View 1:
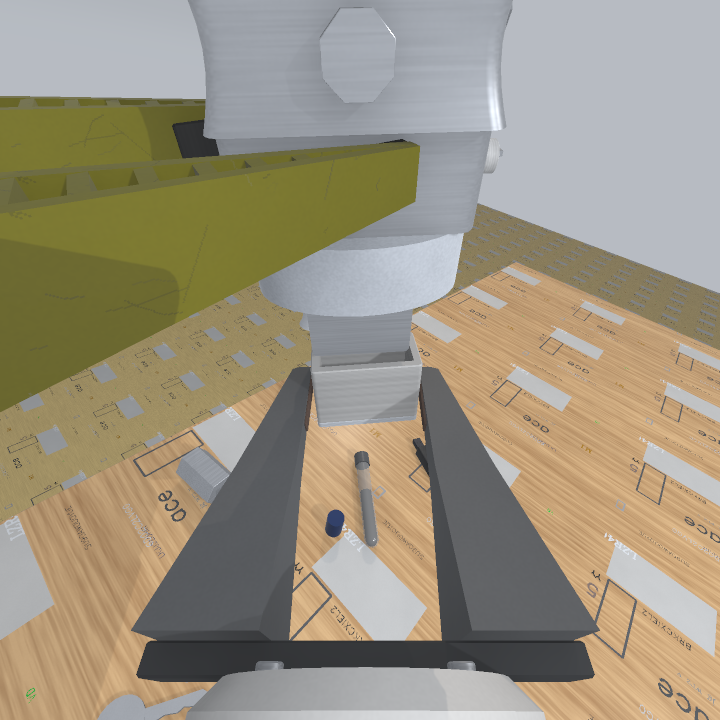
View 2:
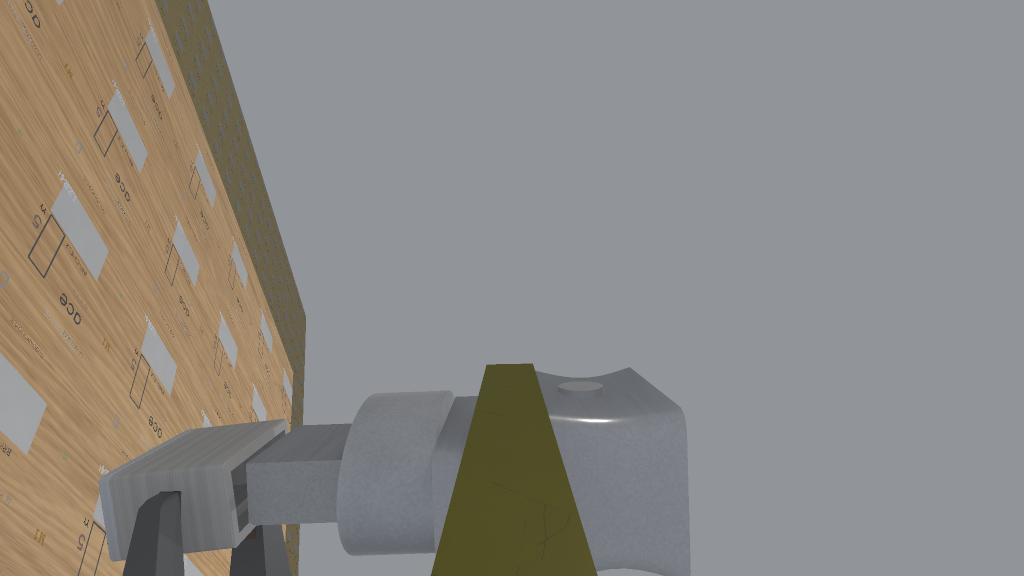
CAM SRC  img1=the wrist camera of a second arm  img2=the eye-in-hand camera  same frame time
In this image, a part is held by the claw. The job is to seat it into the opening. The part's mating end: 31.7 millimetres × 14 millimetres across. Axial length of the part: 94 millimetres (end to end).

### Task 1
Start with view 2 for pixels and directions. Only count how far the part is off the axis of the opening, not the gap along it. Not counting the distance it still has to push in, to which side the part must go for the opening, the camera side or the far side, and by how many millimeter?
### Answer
To the far side, 2 mm.
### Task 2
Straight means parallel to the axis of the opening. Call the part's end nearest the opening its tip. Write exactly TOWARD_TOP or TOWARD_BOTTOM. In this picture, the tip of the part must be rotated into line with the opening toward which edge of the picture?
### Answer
TOWARD_BOTTOM
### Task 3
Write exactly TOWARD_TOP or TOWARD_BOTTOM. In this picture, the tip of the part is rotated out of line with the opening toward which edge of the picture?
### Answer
TOWARD_TOP
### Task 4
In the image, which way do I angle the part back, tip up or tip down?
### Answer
Tip down
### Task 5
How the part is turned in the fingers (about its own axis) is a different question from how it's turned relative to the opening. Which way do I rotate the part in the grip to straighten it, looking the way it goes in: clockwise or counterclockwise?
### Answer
counterclockwise
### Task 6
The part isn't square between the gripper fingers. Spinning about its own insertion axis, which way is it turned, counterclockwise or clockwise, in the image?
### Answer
clockwise
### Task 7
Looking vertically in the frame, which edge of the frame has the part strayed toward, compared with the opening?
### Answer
The top edge
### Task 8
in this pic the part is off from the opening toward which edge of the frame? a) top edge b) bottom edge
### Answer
a
